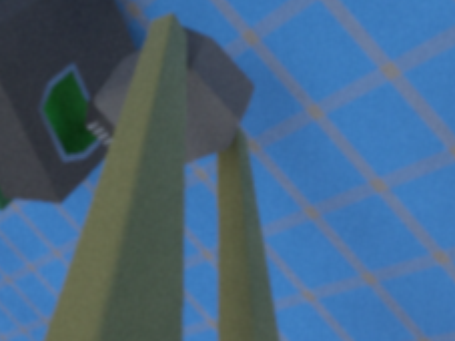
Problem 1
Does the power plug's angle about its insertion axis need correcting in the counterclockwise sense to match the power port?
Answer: No.
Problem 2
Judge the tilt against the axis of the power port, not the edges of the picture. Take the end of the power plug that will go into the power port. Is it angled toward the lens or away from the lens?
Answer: Away from the lens
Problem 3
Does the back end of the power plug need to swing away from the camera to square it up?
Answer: Yes
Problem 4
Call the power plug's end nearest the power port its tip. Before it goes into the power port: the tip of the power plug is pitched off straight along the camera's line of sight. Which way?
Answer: Away from the lens
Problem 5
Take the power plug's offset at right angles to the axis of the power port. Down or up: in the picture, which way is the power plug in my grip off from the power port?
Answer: down
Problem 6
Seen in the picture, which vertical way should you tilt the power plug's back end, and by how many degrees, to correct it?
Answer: Down, 16°
